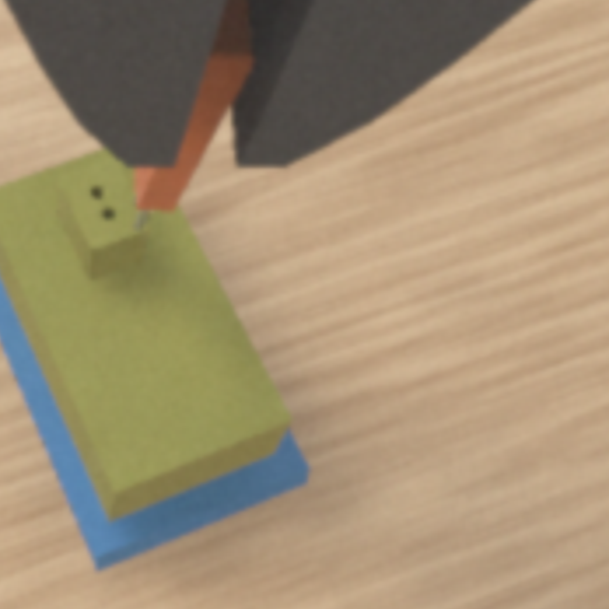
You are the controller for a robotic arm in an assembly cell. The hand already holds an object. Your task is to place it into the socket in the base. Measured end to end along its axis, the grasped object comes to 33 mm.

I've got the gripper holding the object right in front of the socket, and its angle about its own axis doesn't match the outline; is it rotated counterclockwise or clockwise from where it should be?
It's rotated 22.7° clockwise from where it should be.
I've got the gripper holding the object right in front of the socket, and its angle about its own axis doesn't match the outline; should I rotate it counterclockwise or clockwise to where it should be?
Rotate it 22.7° counterclockwise.
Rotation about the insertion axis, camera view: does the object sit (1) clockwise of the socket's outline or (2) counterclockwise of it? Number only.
1
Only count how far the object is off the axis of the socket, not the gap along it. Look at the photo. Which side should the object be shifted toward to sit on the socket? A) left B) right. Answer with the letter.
A
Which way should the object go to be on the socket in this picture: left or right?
left
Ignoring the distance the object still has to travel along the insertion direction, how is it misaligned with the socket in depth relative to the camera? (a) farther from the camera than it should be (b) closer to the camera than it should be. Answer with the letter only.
b
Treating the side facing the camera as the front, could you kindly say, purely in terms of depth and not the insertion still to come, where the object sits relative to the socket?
In front of it
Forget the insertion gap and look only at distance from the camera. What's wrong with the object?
Too close to the camera.
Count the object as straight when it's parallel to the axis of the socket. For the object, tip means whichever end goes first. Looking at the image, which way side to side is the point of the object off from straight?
Left
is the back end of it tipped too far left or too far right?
right
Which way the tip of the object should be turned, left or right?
It should be turned to the right.
